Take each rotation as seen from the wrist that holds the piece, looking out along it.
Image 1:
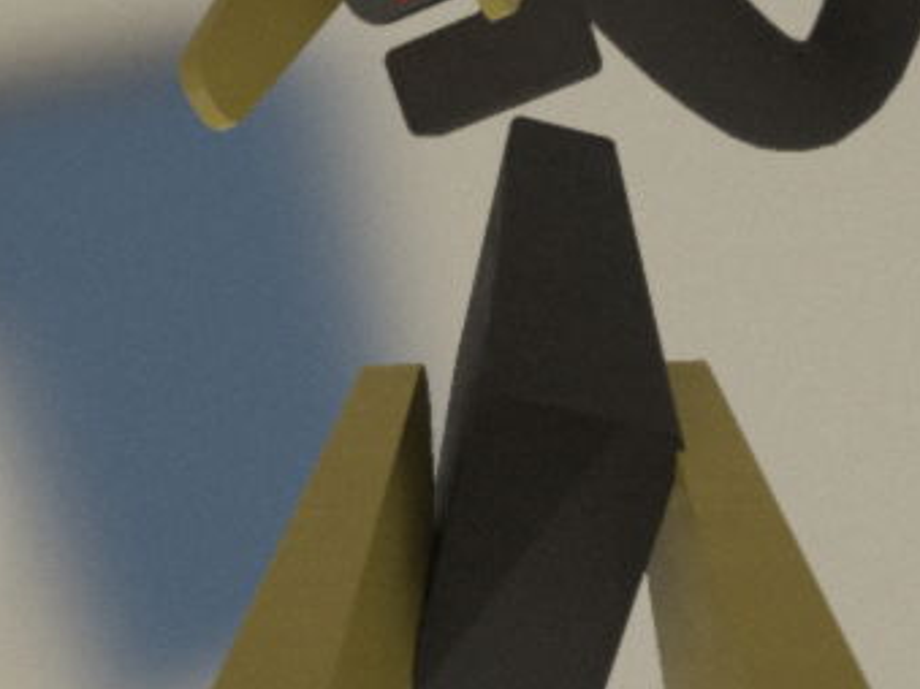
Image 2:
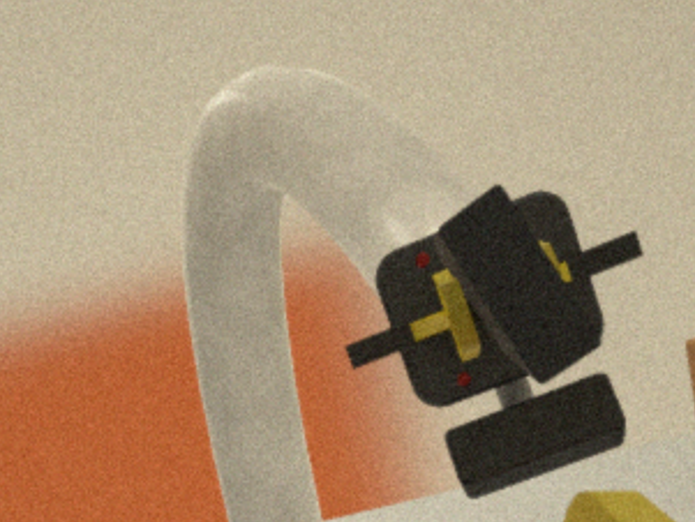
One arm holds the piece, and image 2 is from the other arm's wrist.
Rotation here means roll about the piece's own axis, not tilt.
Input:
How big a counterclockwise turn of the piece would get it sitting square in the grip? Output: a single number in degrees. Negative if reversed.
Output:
14
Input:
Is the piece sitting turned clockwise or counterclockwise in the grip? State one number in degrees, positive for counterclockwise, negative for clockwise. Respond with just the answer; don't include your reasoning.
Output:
-14
